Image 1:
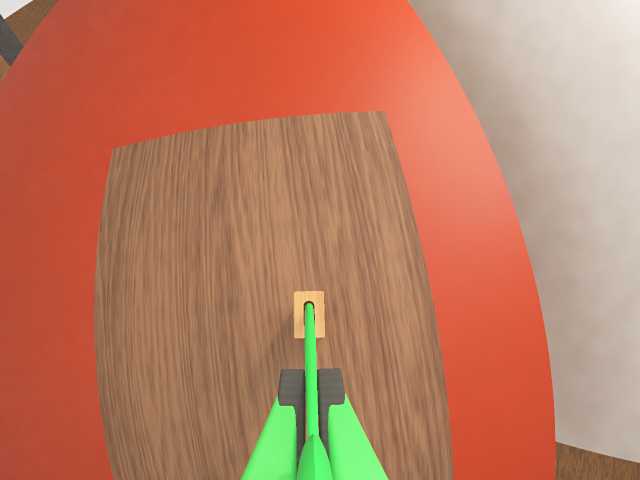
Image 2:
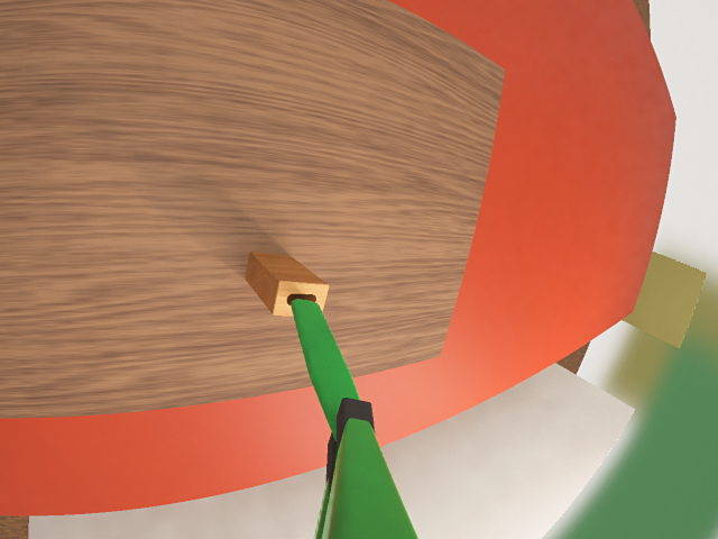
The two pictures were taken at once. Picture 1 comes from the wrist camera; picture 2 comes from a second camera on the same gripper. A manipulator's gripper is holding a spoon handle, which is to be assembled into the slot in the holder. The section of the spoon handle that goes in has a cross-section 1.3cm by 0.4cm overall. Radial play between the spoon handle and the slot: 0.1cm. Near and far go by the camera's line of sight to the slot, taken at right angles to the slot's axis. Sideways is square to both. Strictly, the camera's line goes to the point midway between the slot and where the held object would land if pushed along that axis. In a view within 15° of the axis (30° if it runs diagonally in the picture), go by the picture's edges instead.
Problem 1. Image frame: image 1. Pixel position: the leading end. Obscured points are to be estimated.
[309, 314]
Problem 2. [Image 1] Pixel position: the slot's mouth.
[309, 314]
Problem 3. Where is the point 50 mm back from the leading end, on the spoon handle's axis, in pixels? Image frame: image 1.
[310, 343]
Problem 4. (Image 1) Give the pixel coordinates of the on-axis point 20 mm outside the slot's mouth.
[309, 310]
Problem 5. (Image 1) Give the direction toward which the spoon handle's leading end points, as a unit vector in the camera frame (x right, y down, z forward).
[-0.03, 0.00, 1.00]
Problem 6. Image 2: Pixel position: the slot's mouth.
[301, 299]
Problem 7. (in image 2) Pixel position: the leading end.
[304, 302]
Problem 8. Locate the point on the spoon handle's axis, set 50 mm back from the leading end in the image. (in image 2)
[325, 360]
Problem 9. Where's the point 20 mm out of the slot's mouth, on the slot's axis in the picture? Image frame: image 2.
[322, 319]
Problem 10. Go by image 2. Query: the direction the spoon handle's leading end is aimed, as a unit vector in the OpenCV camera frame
[-0.26, -0.30, 0.92]
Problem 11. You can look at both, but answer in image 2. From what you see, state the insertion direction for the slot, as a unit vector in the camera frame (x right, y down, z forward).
[-0.54, -0.34, 0.77]
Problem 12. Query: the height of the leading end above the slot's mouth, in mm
2 mm
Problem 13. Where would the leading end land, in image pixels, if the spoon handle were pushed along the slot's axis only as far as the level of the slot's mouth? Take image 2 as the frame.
[301, 300]
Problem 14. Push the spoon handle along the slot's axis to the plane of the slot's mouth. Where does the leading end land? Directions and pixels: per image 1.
[309, 314]
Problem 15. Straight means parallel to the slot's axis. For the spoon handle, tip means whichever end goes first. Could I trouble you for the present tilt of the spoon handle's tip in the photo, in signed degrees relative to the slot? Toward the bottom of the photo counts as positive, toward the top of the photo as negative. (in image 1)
-18°
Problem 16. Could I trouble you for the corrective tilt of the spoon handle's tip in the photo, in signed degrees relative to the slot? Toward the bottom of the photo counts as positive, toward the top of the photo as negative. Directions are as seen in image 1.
+18°
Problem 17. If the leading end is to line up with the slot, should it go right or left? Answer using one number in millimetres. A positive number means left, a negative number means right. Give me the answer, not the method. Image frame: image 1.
0
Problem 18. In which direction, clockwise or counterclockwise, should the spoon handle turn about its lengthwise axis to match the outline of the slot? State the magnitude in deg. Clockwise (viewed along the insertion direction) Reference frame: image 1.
0°
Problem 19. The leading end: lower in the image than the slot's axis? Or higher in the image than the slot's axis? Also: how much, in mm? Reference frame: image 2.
0 mm
